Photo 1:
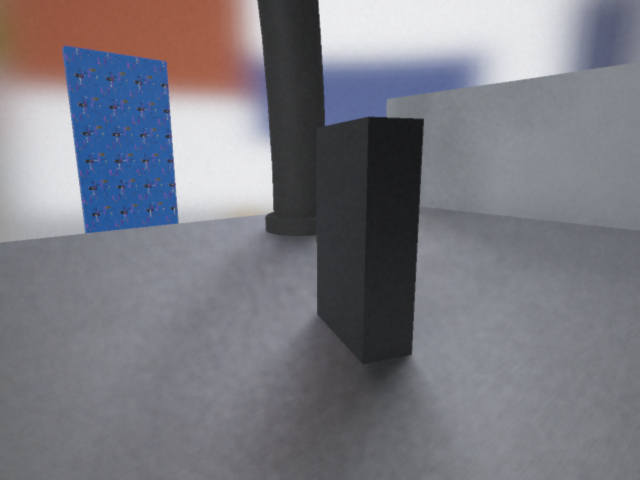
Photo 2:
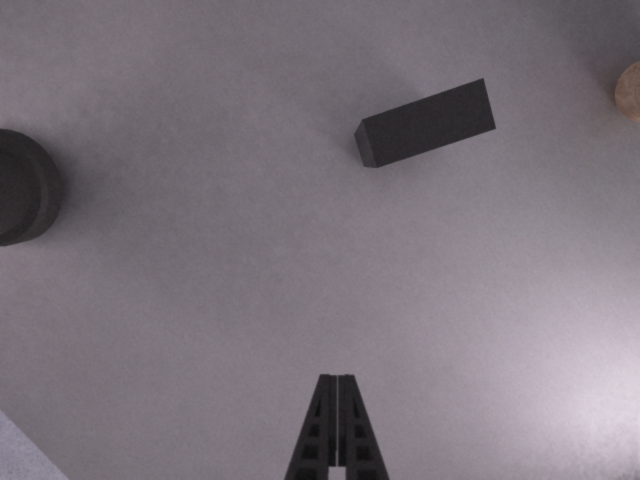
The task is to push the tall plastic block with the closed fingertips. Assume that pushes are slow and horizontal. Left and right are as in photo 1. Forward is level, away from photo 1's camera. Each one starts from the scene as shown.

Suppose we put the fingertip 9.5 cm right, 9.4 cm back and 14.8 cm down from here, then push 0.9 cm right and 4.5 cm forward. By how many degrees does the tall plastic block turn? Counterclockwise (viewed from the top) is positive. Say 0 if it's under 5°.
21

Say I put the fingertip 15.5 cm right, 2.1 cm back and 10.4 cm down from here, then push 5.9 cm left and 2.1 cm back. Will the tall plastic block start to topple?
Yes.

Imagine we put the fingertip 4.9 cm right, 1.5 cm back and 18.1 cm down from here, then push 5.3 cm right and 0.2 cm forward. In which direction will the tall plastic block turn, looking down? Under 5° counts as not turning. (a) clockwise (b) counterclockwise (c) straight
a
